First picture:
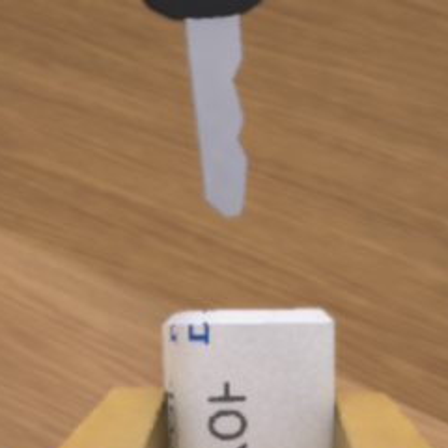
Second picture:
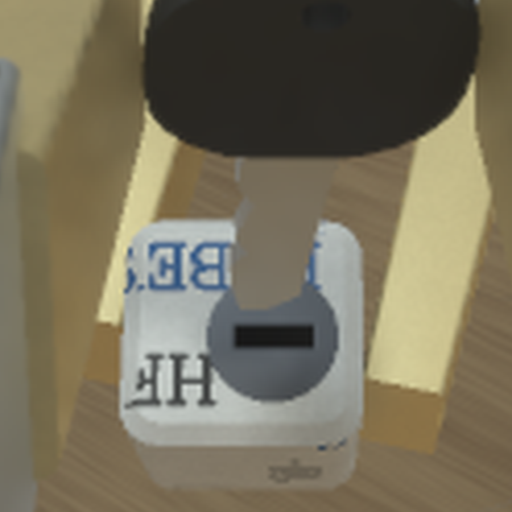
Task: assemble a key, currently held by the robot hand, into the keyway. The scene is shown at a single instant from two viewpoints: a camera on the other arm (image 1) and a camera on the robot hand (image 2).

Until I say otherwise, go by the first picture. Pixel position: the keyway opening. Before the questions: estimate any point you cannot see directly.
(223, 312)
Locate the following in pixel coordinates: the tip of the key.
(231, 215)
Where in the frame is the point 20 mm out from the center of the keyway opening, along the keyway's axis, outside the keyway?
(221, 194)
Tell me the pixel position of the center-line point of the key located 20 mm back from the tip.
(218, 89)
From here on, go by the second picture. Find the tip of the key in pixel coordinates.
(252, 298)
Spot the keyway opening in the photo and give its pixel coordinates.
(272, 336)
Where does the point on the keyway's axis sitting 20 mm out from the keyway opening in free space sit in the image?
(269, 288)
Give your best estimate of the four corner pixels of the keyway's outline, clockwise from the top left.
(232, 324), (313, 324), (312, 348), (232, 348)
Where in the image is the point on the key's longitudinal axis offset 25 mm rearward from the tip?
(282, 173)
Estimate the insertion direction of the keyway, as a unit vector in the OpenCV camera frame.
[-0.01, 0.40, 0.92]
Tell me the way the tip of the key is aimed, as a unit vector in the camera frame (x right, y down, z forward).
[-0.14, 0.58, 0.80]
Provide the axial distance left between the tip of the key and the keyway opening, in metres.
0.017
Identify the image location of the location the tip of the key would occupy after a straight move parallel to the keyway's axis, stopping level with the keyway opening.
(257, 338)
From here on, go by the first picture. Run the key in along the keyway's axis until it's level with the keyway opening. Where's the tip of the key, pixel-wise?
(233, 312)
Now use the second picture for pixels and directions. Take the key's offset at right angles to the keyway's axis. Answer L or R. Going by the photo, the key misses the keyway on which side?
L
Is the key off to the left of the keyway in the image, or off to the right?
It's off to the left.
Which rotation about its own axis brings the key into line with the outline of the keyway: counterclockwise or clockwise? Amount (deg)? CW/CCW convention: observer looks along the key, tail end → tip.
3 deg clockwise
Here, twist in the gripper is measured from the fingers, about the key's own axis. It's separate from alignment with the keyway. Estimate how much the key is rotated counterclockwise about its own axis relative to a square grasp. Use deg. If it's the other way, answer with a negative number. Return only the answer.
+4
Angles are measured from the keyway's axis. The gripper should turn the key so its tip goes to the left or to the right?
So the tip goes to the right.
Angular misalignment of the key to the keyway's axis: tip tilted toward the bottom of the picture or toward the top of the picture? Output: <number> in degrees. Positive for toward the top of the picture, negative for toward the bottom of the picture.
-12
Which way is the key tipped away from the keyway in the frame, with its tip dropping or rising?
dropping
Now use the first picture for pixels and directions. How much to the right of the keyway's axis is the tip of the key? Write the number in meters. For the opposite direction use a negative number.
+0.002
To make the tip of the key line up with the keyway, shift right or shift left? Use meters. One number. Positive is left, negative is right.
+0.002
